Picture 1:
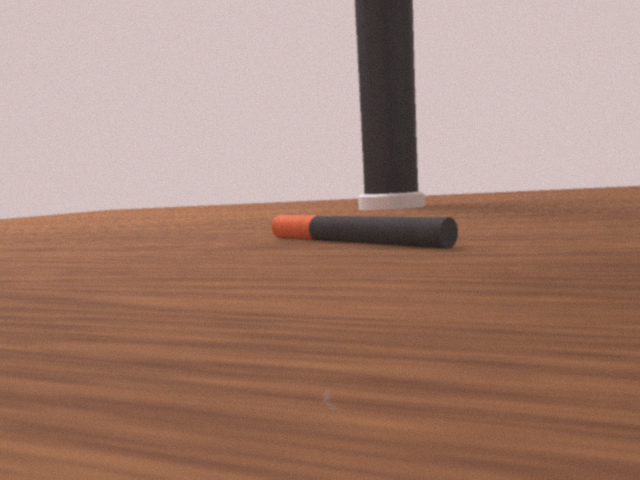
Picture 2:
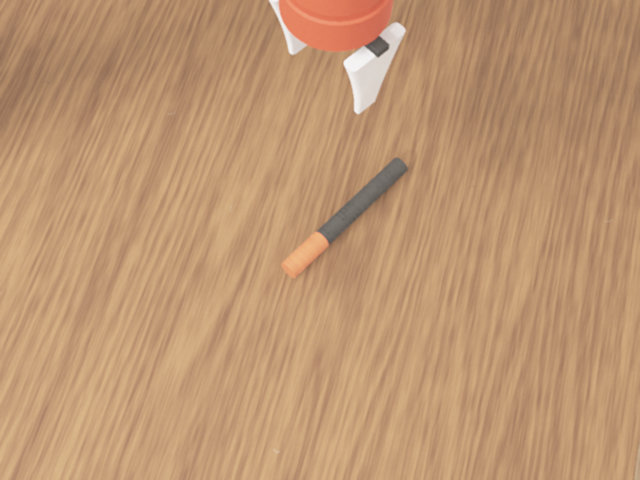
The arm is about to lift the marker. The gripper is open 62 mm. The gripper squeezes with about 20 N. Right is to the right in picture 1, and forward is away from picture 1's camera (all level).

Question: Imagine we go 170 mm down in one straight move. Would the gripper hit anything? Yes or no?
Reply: Yes
